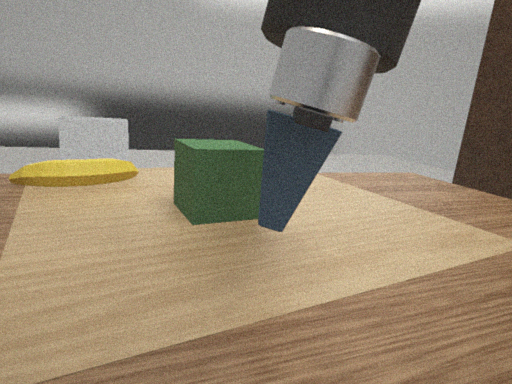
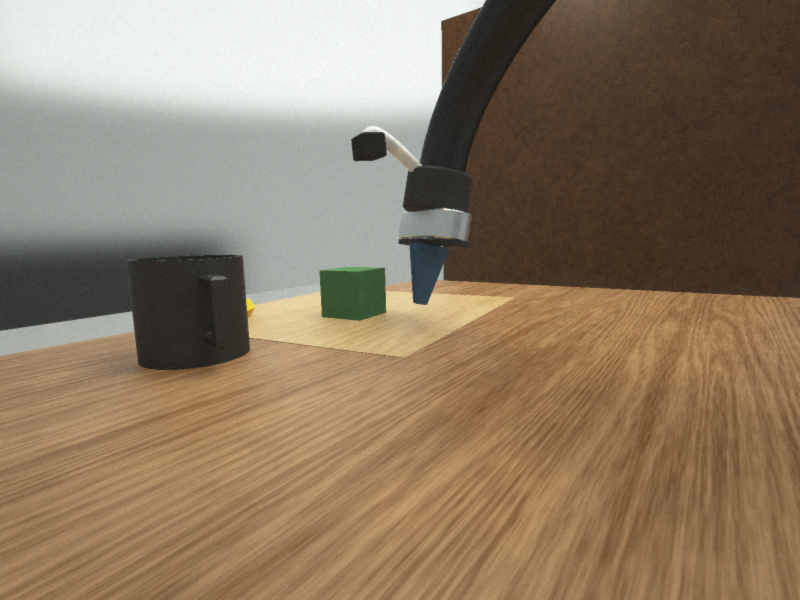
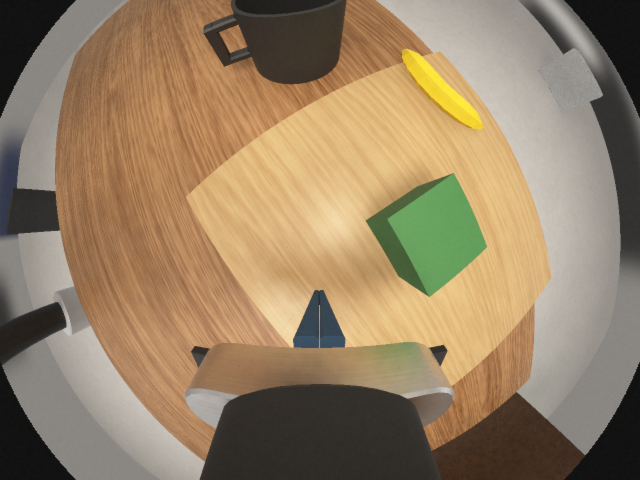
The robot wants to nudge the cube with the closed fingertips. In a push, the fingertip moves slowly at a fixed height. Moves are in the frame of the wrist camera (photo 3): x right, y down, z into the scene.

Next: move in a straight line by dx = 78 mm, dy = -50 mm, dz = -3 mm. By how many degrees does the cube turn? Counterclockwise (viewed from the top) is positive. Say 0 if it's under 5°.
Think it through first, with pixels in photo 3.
The push goes from (319, 298) to (418, 232).
In photo 3, it goes mostly right.
The center of mass is at (424, 232). Projected to the push's height, it's at (418, 232).
The push's line passes through the center of mass.
Pushing right, through the center of mass, slides it with almost no turn.
Answer: 0
